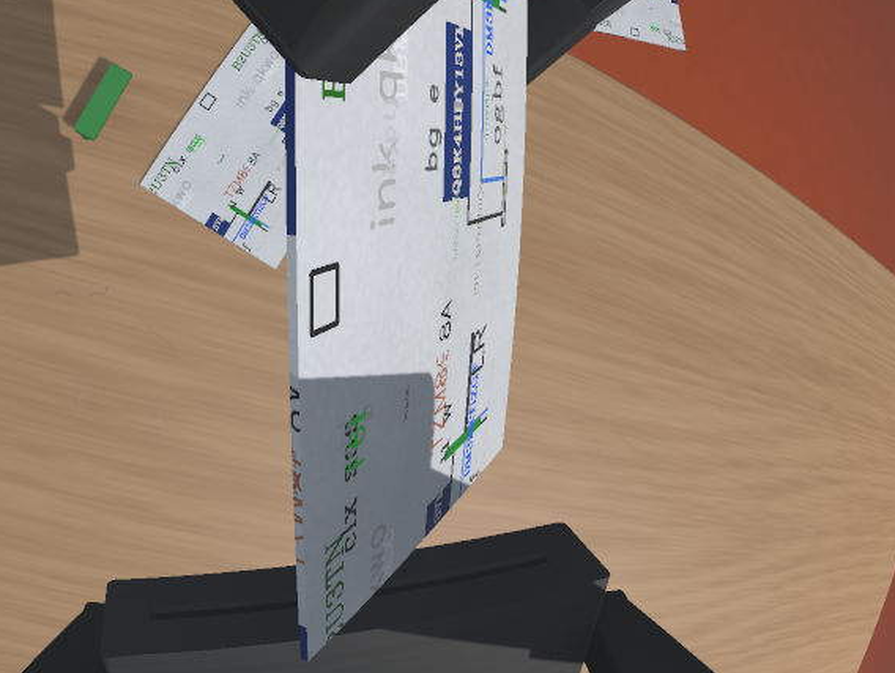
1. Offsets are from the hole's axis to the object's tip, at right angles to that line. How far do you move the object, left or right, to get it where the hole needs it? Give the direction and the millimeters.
7.5 mm left

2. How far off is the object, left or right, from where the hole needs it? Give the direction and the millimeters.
7.5 mm right

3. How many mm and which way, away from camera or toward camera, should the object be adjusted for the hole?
3.5 mm toward the camera.

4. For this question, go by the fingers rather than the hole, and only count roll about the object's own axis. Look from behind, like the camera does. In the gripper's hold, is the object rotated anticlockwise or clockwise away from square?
It's rotated clockwise by 9.3 degrees.

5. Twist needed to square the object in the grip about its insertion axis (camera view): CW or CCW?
CCW

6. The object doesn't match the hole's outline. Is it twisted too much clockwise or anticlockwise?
anticlockwise

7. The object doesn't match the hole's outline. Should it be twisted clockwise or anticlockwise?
clockwise
